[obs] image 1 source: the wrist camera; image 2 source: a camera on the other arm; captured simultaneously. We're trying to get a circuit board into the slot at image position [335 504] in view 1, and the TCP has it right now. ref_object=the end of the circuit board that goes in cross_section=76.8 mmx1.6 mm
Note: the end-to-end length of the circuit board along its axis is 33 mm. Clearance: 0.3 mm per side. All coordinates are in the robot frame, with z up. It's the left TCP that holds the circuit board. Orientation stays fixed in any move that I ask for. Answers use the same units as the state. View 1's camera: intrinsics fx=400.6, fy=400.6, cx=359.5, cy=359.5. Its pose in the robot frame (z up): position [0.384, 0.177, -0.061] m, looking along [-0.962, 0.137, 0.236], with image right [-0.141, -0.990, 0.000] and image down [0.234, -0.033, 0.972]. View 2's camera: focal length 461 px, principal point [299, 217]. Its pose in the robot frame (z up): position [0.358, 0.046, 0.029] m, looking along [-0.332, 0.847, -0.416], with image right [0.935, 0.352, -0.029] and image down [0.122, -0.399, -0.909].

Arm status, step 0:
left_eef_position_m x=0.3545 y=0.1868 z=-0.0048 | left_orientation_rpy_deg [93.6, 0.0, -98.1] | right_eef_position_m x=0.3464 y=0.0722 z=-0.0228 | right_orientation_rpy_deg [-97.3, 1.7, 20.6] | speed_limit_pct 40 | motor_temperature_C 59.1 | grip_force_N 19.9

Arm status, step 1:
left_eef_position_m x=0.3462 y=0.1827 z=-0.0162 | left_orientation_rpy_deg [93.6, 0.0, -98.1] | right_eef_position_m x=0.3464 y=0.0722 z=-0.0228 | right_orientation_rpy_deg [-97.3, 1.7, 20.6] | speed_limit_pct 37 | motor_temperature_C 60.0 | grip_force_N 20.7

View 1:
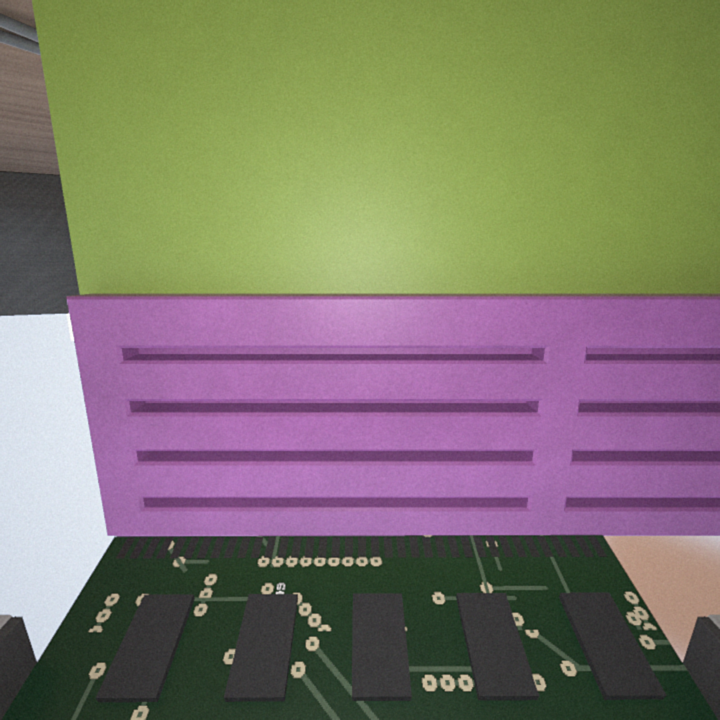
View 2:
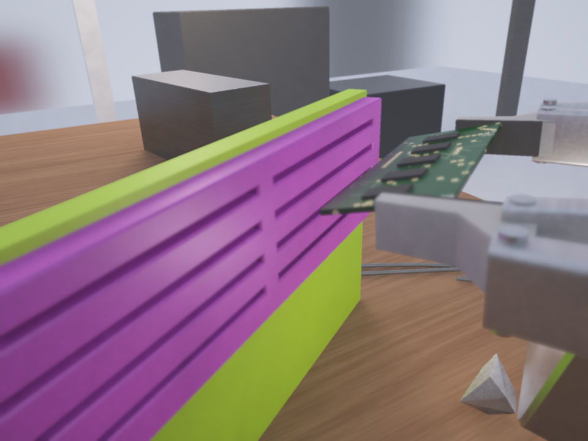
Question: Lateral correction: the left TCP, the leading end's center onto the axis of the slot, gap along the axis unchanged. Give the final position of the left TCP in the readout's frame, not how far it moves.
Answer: x=0.3469 y=0.1874 z=-0.0116
